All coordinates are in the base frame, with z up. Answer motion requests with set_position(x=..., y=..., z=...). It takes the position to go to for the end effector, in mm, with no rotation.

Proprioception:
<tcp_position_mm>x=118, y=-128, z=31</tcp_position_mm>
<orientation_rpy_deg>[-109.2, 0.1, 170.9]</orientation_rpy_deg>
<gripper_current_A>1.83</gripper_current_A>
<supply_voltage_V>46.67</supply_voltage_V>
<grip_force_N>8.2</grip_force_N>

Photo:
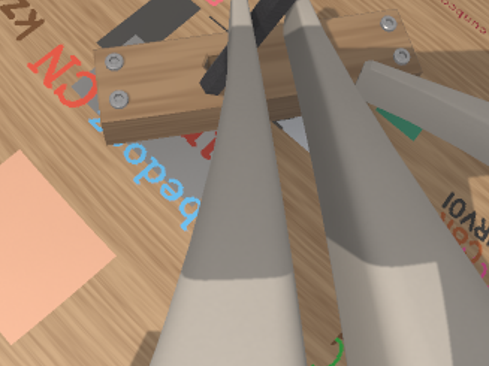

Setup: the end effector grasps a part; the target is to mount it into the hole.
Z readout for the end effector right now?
31 mm

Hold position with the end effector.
set_position(x=118, y=-128, z=31)

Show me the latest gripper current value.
1.83 A

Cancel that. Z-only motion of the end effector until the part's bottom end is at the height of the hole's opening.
set_position(x=118, y=-128, z=26)
